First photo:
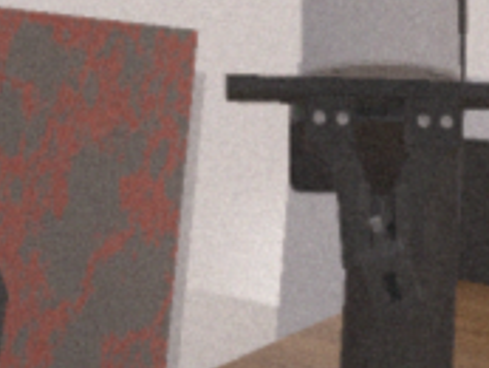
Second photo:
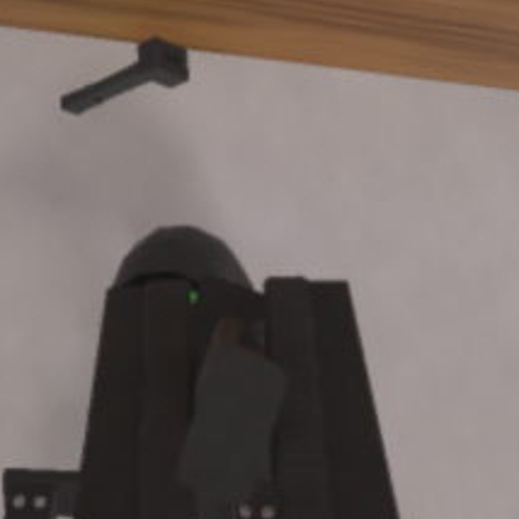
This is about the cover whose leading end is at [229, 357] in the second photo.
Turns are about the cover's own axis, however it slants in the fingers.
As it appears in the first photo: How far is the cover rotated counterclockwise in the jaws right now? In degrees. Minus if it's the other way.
22

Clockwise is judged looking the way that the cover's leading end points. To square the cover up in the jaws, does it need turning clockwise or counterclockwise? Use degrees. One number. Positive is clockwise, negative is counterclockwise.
-22
